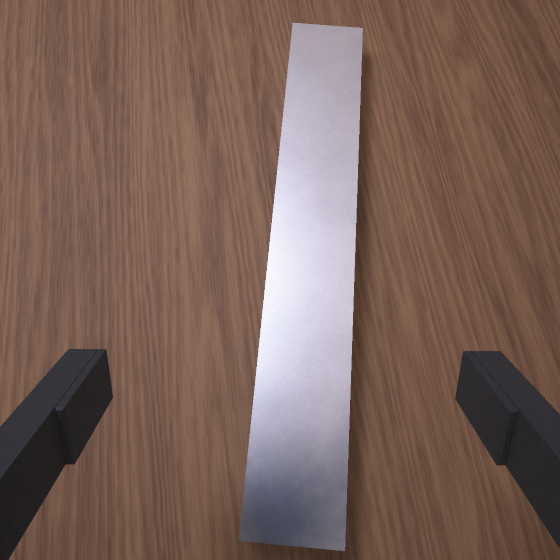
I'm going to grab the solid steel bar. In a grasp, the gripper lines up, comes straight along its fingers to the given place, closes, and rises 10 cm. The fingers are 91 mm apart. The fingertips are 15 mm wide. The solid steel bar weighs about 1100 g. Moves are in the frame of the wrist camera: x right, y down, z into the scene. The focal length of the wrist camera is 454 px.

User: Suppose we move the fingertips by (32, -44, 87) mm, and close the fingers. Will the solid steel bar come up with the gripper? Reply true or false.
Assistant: true

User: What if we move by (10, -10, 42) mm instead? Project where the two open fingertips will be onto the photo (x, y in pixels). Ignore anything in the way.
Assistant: (183, 320) and (439, 321)

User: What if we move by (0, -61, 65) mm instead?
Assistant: (170, 188) and (395, 189)

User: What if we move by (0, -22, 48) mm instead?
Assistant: (159, 285) and (407, 287)

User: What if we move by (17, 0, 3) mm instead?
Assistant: (180, 370) and (518, 372)

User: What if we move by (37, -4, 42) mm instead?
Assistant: (260, 336) and (516, 338)

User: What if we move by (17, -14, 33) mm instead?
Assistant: (197, 311) and (469, 313)
